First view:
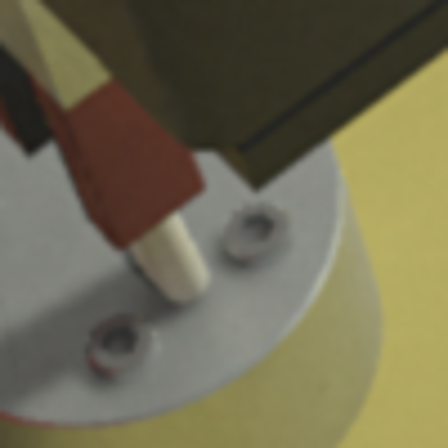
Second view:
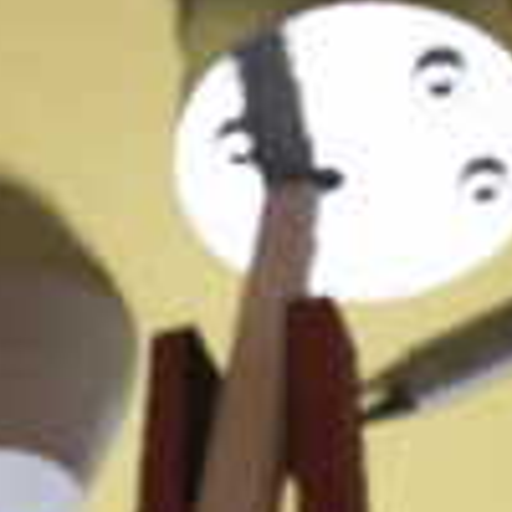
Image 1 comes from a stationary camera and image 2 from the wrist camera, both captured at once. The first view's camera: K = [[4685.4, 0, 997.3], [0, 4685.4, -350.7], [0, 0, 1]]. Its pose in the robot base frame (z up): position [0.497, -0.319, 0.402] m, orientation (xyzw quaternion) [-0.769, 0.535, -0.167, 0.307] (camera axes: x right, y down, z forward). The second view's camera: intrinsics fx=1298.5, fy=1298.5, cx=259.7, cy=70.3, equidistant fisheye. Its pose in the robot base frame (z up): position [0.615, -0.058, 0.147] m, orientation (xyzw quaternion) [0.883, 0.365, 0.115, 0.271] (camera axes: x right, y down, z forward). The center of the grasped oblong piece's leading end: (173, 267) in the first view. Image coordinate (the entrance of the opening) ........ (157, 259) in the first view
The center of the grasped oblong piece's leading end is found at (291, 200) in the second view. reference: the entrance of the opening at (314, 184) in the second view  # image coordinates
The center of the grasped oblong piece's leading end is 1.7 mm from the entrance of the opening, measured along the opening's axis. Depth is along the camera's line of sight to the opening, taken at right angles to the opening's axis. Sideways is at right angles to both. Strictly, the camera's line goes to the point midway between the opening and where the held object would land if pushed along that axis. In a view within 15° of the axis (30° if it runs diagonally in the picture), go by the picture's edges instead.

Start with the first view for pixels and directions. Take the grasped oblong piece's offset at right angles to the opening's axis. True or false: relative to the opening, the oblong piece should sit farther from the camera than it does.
True

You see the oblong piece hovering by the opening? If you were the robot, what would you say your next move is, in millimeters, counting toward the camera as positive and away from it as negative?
-2.9 mm
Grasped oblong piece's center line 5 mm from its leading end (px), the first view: (161, 245)
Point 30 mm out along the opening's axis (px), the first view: (90, 80)
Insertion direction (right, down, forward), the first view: [0.07, 0.65, 0.76]
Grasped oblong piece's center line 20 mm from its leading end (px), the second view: (273, 307)
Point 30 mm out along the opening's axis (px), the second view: (325, 365)
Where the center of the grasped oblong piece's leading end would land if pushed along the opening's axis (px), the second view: (290, 191)
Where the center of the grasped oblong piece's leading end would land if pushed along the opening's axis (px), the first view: (177, 277)
